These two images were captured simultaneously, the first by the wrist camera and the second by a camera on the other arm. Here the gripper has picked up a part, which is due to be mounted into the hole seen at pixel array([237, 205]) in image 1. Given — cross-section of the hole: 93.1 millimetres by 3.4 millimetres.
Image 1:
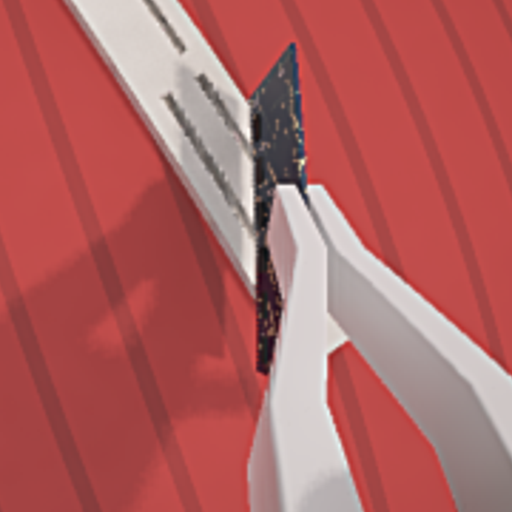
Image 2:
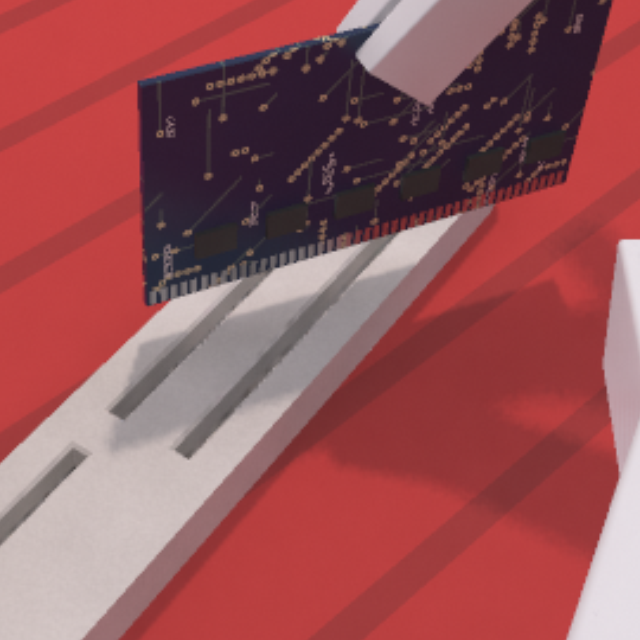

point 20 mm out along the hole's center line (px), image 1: (251, 198)
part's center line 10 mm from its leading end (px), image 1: (263, 229)
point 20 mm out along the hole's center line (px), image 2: (334, 224)
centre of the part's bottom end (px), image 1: (256, 232)
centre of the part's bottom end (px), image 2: (365, 239)
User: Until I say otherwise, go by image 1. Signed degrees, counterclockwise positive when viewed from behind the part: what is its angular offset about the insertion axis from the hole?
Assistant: -31
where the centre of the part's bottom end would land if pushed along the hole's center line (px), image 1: (249, 234)
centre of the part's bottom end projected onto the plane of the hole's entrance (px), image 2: (361, 270)
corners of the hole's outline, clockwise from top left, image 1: (162, 97), (170, 92), (308, 315), (300, 320)
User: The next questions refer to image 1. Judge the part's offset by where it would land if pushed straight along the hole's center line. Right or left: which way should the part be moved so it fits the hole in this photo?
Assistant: left
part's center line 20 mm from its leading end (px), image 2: (375, 163)
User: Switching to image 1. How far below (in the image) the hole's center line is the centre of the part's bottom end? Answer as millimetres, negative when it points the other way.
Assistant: 10
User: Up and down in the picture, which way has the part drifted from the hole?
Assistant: Down
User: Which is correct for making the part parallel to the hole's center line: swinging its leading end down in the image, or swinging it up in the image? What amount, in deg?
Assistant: 1 degree up
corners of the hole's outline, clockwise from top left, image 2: (435, 170), (448, 177), (191, 454), (176, 445)
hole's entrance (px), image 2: (325, 298)
